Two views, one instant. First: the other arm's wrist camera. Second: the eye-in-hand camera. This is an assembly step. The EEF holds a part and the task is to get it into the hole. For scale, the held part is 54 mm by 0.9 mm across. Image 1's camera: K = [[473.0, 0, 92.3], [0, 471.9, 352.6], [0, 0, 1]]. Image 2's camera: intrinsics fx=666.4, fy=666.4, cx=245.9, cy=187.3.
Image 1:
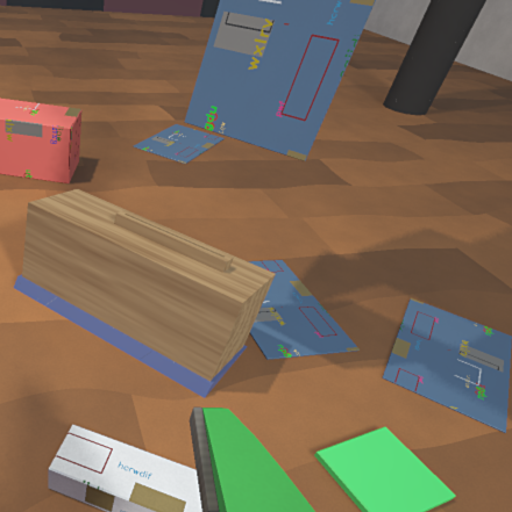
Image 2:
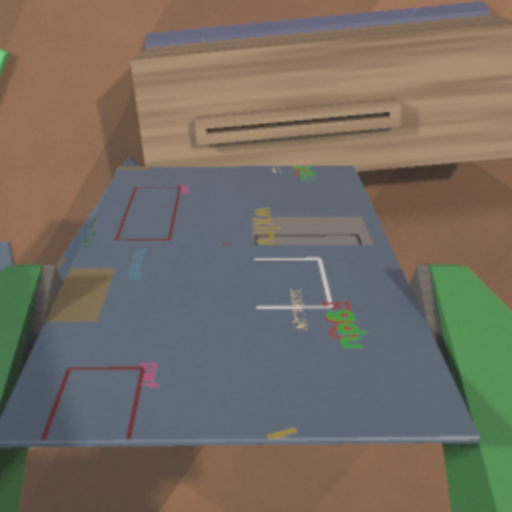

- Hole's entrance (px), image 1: (172, 234)
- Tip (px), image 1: (240, 140)
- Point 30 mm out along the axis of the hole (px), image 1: (190, 169)
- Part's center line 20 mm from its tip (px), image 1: (261, 84)
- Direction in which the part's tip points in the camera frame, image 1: [-0.21, 0.82, 0.53]
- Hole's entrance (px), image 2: (297, 123)
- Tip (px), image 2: (235, 167)
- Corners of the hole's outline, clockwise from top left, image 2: (207, 128), (387, 112), (388, 117), (208, 134)
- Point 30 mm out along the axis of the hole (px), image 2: (306, 146)
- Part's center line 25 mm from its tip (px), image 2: (235, 213)
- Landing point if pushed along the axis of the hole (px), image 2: (238, 126)
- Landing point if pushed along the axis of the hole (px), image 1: (204, 249)

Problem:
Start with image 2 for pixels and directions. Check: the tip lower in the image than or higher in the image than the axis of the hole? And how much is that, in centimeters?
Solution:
Lower, 0.09 cm

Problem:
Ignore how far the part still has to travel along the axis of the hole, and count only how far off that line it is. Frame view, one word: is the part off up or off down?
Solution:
down

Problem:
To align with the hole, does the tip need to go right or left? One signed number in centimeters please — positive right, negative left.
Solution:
1.77

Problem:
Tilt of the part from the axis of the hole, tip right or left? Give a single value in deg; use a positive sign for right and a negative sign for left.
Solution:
-1

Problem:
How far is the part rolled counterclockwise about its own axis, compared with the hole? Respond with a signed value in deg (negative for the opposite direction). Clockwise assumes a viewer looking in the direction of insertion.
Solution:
-5

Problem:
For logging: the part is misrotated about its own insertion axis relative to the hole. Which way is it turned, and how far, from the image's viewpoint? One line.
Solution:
clockwise 5 degrees

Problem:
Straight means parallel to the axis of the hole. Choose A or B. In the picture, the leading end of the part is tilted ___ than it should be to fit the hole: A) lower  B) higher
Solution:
B
